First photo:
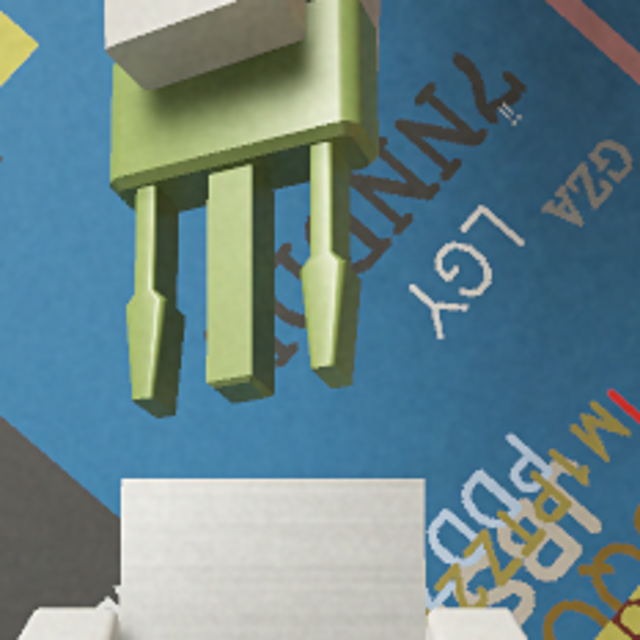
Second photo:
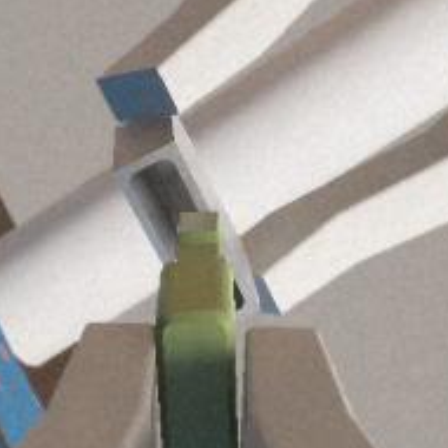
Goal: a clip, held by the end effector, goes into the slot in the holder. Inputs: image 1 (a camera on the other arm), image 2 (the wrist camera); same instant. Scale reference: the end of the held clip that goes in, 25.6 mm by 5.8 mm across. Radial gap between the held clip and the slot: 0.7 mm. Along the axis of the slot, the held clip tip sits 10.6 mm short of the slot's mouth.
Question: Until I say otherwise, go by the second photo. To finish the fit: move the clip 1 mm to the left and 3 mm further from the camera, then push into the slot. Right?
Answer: Not yet. That move goes the wrong way. Swing the clip's back end 4 deg to the right, pivoting on its tip. Roll it 24 deg anticlockwise, as seen from its back end. Move the clip 1 mm to the left and 3 mm nearer to the camera. Then guide it straight in.

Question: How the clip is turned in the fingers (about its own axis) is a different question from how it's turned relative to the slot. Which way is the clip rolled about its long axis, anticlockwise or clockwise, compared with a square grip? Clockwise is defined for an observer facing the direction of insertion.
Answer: Anticlockwise
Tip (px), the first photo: (240, 393)
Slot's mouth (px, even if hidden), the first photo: (272, 492)
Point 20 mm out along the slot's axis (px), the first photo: (272, 307)
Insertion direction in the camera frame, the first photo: [0.00, 0.99, -0.12]
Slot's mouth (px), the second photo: (188, 242)
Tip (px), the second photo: (202, 286)
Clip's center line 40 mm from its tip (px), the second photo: (198, 428)
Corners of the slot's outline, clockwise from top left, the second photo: (126, 177), (169, 155), (248, 305), (206, 325)
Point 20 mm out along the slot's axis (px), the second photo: (195, 292)
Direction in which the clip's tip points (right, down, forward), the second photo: [0.06, -0.45, 0.89]
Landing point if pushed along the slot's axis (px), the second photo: (198, 261)
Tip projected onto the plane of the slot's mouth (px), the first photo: (240, 491)
